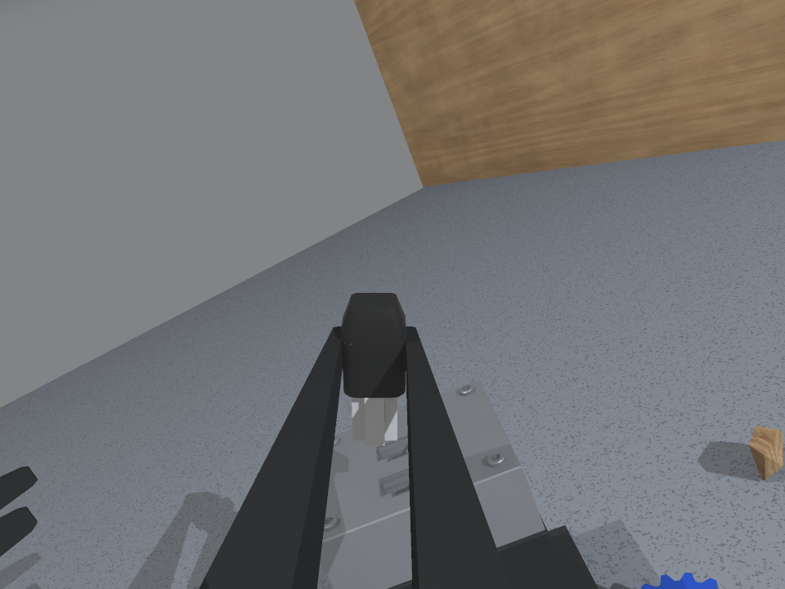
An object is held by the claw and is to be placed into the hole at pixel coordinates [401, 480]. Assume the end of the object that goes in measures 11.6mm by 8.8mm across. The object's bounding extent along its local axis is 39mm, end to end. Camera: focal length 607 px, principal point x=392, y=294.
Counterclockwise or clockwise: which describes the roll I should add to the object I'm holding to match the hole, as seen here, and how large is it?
Counterclockwise, 6°.

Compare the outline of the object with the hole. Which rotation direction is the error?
Clockwise

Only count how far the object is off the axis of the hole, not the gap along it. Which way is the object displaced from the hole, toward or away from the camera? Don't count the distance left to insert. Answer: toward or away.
toward

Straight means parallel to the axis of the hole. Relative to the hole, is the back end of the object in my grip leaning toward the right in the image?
Yes

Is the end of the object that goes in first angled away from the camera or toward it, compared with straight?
away
